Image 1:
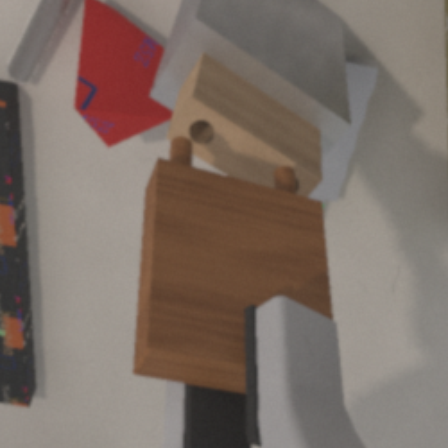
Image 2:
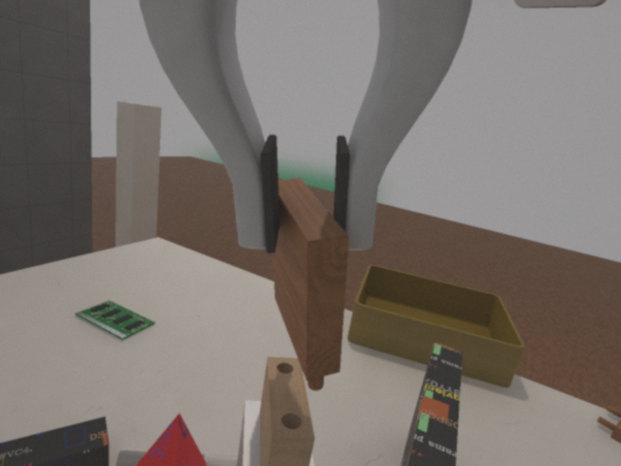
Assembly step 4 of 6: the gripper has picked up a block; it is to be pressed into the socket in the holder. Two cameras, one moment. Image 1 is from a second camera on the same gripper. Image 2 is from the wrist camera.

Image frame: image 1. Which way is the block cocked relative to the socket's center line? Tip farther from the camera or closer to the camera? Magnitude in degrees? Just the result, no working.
closer, 14°

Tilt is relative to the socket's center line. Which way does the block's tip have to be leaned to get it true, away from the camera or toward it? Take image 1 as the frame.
Away

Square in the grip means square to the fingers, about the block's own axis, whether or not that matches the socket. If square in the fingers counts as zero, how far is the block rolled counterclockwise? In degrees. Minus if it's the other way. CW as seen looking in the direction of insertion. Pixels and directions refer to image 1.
19

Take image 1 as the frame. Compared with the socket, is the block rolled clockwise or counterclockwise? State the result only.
counterclockwise

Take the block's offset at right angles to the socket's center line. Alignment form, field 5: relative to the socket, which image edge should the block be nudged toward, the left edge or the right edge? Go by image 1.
Right edge

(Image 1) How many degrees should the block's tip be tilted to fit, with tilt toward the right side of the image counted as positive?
6°

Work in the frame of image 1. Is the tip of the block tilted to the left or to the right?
The tip is tilted to the left.

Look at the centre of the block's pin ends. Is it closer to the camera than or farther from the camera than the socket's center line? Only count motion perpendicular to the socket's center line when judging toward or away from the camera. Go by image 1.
closer
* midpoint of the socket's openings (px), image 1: [245, 159]
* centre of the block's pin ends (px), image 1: [234, 157]
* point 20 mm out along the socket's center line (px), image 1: [240, 207]
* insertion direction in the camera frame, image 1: [0.07, -0.72, 0.70]
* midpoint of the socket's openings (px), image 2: [288, 392]
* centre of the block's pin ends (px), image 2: [303, 355]
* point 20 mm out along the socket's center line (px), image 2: [297, 338]
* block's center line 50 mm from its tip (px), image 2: [303, 221]
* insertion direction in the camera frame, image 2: [-0.15, 0.95, 0.28]
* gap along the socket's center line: 10 mm
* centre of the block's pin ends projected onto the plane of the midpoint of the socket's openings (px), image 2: [299, 381]
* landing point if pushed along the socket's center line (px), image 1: [237, 134]

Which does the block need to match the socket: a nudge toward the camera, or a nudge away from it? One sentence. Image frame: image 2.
It needs a nudge toward the camera.

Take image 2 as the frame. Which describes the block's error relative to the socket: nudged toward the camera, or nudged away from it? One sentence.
It's nudged away from the camera.
